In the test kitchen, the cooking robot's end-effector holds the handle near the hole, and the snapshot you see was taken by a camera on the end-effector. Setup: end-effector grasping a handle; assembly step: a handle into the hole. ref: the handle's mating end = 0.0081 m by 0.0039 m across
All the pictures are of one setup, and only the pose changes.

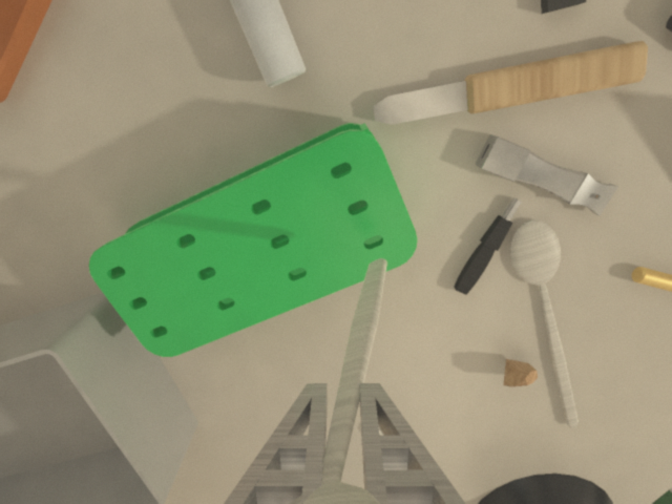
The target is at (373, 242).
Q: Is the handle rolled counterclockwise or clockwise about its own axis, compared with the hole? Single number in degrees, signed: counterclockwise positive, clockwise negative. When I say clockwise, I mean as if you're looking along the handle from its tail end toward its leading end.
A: 0

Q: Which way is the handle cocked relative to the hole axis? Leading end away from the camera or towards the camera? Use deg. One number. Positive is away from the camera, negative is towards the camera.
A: +8

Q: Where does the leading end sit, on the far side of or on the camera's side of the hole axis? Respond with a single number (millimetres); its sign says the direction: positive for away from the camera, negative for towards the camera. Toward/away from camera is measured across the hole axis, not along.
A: +1.4

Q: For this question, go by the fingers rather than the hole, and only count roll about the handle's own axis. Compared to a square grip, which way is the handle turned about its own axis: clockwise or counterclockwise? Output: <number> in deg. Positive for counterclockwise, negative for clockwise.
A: +24
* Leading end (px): (378, 262)

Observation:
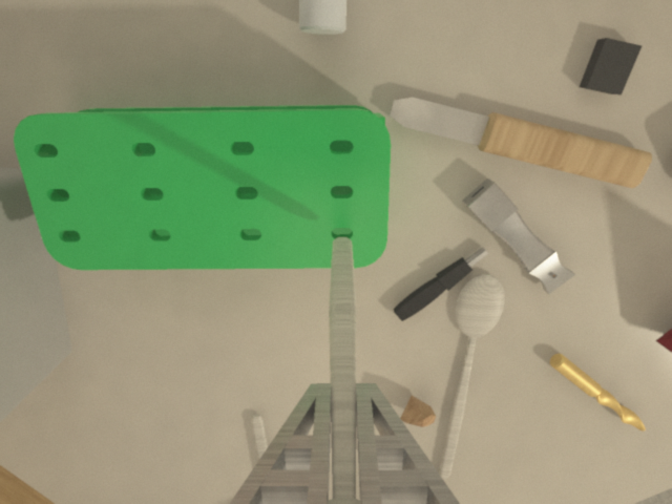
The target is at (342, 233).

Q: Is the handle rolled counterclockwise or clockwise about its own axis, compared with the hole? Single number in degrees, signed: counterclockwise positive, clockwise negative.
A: 0

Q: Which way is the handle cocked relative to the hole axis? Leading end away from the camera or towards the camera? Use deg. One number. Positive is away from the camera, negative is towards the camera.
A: 0

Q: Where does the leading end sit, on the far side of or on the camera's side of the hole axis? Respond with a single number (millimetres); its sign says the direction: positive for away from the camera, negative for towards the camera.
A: 0.0

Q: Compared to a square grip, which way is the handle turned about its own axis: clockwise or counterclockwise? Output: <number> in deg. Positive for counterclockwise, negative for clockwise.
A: 0
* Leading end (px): (342, 239)

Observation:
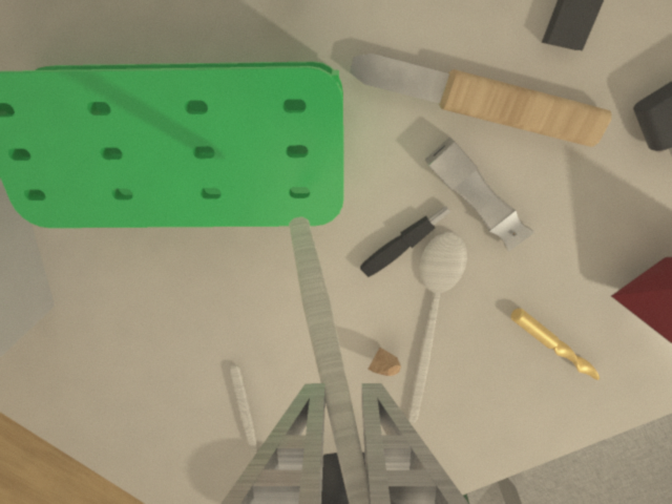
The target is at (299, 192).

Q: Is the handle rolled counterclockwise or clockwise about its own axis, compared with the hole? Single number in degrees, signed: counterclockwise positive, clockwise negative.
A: +7

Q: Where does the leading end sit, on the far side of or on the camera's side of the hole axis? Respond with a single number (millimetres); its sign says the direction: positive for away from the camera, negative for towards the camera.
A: +3.6

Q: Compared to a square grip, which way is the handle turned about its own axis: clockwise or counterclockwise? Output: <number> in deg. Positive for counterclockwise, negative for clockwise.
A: +7
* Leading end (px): (298, 220)

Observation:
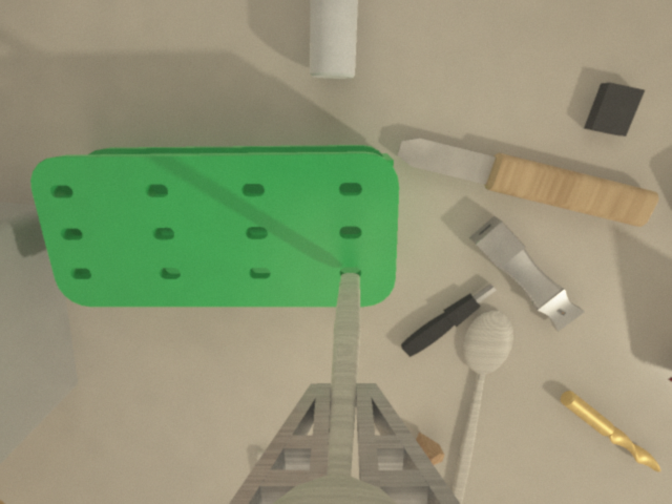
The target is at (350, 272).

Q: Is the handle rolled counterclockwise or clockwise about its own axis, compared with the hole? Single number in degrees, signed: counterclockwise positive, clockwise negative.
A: 0

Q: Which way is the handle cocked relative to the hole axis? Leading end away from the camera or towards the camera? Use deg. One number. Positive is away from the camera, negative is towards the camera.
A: +7

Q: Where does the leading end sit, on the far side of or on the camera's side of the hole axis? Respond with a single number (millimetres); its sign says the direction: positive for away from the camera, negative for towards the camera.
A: -0.2

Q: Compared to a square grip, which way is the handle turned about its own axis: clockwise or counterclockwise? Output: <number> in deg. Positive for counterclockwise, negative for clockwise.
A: 0
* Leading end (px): (350, 275)

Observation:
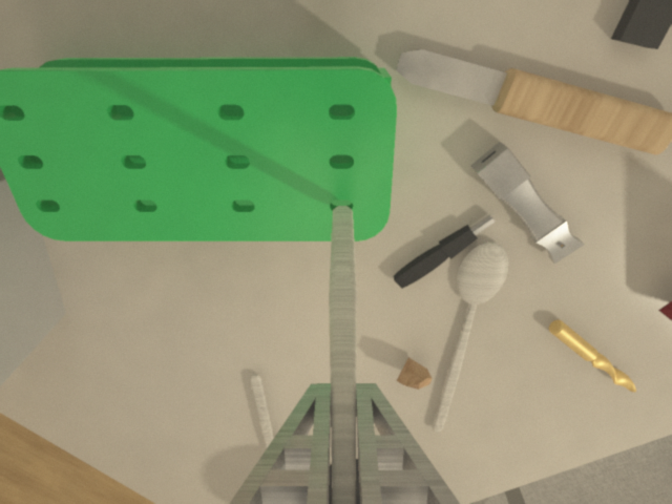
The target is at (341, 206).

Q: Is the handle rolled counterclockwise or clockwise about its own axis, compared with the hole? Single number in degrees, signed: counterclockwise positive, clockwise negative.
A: 0

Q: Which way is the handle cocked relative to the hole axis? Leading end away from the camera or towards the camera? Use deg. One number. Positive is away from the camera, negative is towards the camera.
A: 0

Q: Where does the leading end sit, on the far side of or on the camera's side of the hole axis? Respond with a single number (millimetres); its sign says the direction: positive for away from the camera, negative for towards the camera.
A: +0.4

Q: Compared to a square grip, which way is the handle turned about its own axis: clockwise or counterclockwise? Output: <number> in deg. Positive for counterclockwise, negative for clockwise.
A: -1
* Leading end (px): (342, 208)

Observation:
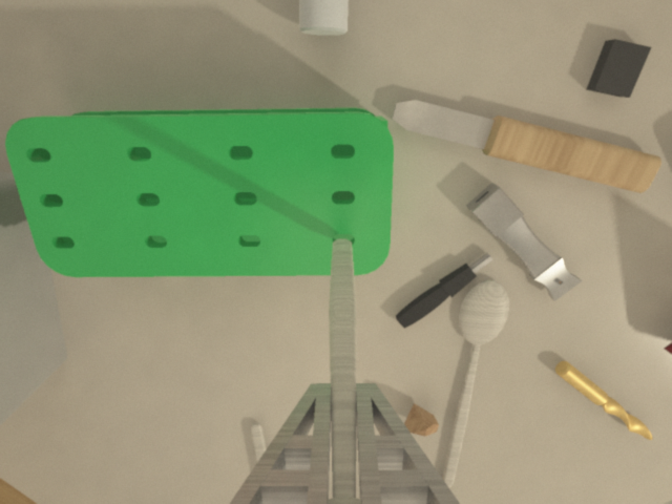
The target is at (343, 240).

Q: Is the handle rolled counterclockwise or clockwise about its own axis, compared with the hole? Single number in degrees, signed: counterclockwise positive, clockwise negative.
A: 0

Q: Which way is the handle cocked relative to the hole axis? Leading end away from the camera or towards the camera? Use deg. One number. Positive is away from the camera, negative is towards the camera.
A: 0

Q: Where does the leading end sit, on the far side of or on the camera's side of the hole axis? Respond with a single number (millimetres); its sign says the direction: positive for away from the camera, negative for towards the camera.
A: -0.2

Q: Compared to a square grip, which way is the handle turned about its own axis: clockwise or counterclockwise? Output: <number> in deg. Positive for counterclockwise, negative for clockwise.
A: 0
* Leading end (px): (342, 241)

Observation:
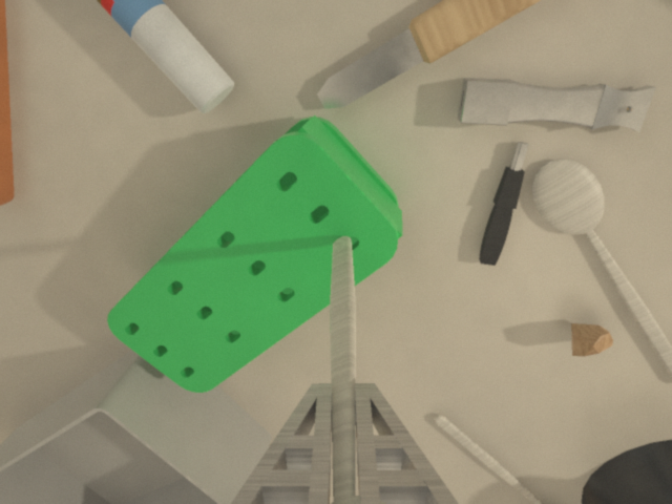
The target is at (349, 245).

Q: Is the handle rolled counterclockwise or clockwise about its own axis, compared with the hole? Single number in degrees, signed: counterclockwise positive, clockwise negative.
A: -16

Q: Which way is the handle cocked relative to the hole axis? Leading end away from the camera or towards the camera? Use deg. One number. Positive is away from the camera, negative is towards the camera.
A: +7

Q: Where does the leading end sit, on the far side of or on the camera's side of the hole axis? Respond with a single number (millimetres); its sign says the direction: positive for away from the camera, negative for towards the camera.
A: -2.0

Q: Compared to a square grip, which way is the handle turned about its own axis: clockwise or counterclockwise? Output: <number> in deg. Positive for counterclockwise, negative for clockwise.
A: +26
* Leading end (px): (342, 239)

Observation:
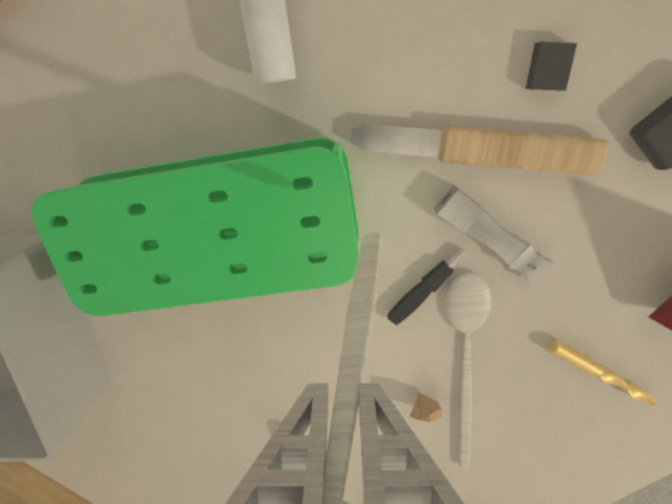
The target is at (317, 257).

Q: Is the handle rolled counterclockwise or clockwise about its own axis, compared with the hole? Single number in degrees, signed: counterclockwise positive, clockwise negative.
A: +5

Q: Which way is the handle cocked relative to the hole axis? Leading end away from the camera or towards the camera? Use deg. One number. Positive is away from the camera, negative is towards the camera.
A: -2

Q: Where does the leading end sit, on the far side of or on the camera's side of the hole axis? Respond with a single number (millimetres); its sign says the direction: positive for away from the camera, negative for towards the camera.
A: -21.9

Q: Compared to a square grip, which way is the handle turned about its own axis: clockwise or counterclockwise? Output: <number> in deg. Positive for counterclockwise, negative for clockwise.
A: +14
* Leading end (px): (372, 234)
